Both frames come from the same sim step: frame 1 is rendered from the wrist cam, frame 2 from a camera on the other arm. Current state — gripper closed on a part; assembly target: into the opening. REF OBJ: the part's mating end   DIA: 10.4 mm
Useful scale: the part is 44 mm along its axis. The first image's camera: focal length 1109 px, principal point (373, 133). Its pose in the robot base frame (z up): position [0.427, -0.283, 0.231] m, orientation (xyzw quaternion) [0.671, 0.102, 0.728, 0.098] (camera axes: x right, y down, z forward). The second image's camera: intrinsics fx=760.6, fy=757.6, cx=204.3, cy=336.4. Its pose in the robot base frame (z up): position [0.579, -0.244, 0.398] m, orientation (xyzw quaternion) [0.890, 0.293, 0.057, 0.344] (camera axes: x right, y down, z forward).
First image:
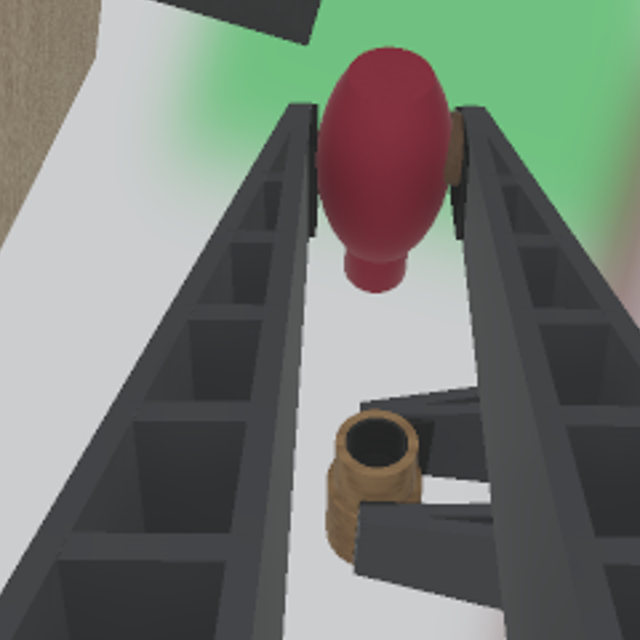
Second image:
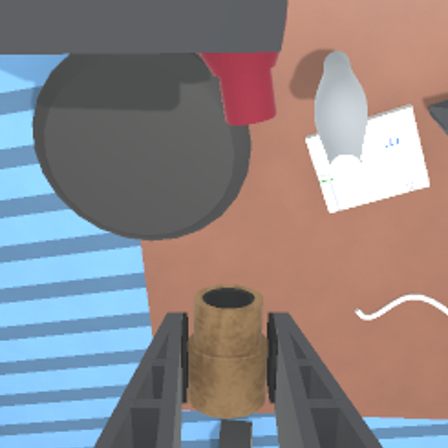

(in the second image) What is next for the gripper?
Tilt the part's rear end 10° to the right, pivoting on its tip. Move the part 4.1 mm to the left and 1.9 mm toward the viewer. Then guide it straight in.
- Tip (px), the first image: (374, 269)
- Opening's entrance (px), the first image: (376, 441)
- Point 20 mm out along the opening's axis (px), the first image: (381, 366)
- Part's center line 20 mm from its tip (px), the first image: (381, 189)
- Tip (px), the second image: (251, 118)
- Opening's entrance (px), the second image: (228, 297)
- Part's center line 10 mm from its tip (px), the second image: (244, 67)
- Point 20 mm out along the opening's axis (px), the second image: (229, 211)
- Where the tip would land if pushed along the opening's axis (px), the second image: (246, 294)
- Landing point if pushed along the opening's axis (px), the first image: (367, 424)
